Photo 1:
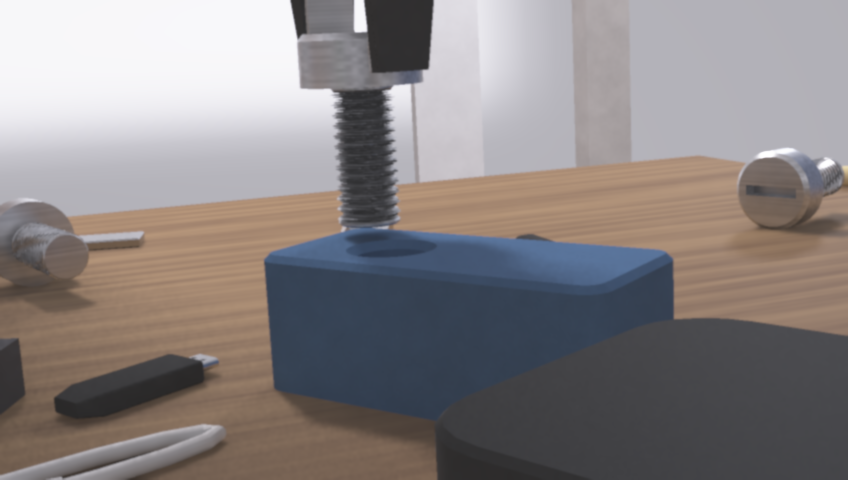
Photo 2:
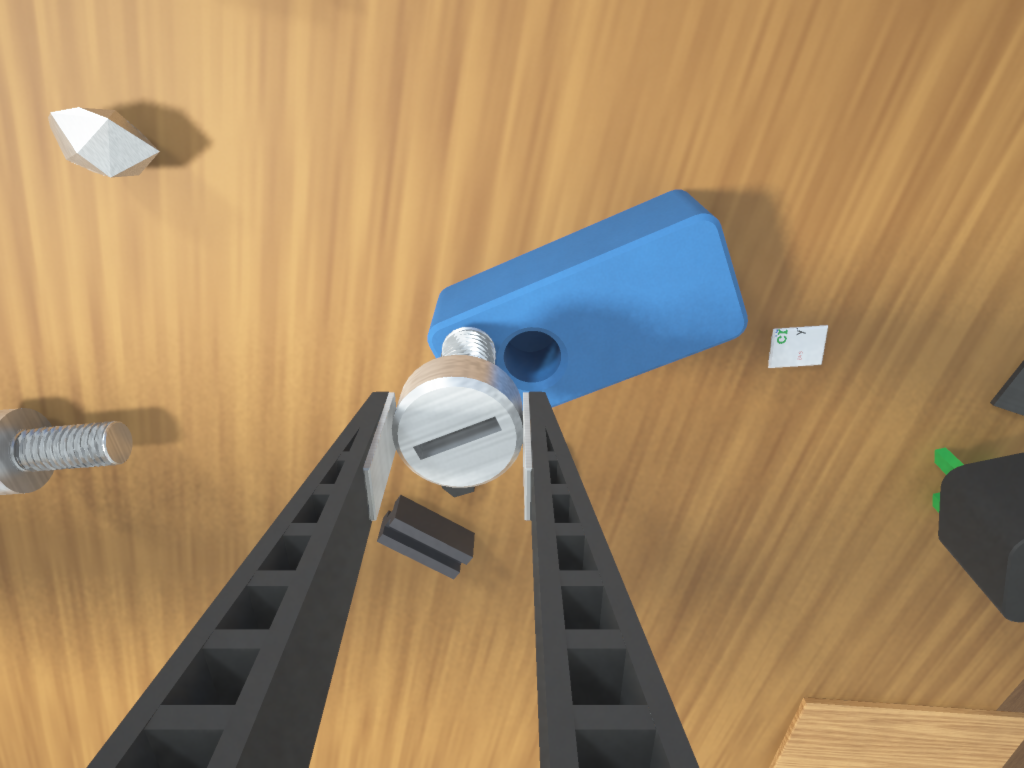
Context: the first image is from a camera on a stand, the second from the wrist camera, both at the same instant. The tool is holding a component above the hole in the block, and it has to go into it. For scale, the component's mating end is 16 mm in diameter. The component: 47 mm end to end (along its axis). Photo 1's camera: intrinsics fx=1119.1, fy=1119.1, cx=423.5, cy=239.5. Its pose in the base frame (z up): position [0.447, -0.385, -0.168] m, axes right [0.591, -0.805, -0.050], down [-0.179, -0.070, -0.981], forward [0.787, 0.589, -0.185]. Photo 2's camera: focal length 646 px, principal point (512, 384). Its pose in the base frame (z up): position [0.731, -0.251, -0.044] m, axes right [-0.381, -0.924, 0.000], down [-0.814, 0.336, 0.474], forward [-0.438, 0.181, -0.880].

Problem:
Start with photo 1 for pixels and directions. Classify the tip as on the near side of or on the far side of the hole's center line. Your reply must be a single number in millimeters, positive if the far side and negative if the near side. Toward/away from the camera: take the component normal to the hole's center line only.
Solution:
18.7
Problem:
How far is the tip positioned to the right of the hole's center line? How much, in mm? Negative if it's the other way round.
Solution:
-4.9
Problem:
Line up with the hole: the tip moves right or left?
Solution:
right
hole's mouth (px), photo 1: (391, 248)
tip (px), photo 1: (369, 222)
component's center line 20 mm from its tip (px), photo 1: (365, 143)
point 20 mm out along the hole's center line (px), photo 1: (386, 163)
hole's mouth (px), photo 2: (532, 360)
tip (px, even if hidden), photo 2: (469, 350)
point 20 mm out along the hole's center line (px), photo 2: (534, 392)
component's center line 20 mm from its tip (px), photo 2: (464, 382)
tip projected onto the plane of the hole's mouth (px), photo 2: (469, 345)
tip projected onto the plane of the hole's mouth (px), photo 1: (370, 235)
